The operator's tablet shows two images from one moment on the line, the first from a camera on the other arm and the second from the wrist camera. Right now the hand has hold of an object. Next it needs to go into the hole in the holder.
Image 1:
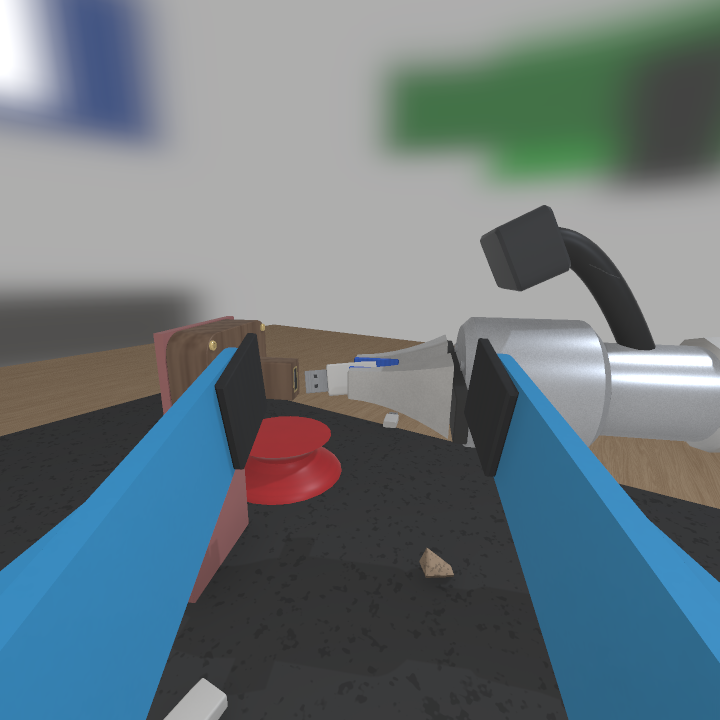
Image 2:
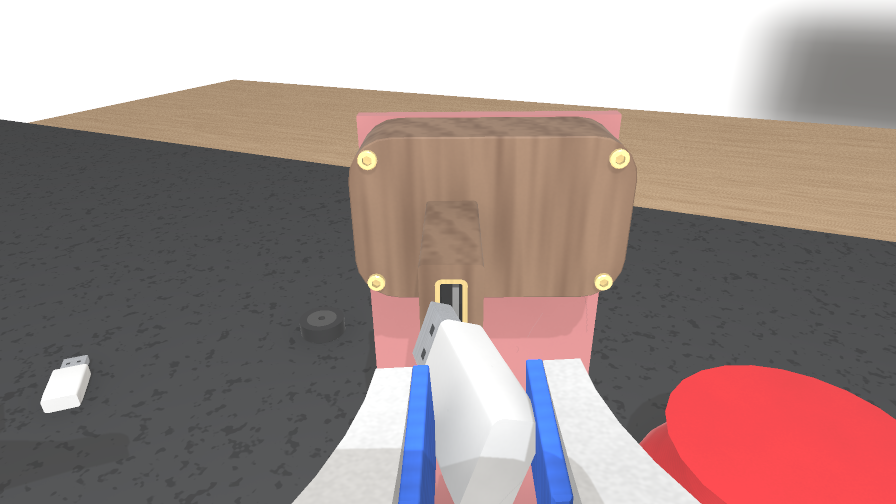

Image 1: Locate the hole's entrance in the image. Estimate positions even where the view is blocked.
(295, 379)
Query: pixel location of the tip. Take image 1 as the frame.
(305, 382)
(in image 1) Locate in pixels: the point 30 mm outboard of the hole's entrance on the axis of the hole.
(348, 382)
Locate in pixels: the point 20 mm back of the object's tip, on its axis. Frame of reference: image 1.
(341, 379)
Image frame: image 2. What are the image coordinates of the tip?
(431, 329)
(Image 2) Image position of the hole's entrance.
(451, 309)
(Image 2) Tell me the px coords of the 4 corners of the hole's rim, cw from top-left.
(439, 284), (462, 283), (462, 333), (440, 333)
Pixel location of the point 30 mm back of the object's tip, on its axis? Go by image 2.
(479, 426)
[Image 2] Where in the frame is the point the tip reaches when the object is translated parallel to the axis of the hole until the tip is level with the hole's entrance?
(432, 310)
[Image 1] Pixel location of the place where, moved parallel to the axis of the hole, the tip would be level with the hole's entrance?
(293, 381)
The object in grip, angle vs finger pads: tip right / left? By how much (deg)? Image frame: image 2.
Left, 17 degrees
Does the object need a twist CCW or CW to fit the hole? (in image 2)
It needs a 21° twist CCW.
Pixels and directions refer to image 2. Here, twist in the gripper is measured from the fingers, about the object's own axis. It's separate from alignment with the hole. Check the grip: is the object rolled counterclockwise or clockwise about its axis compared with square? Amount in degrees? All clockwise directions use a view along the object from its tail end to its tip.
Clockwise, 24 degrees
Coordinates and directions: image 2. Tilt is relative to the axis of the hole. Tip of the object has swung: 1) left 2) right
1
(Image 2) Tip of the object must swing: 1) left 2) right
2
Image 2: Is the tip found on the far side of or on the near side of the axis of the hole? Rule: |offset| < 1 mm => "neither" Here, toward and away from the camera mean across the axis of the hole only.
neither
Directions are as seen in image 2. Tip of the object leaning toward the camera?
No
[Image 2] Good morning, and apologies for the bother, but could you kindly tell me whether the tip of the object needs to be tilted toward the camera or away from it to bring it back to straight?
Toward
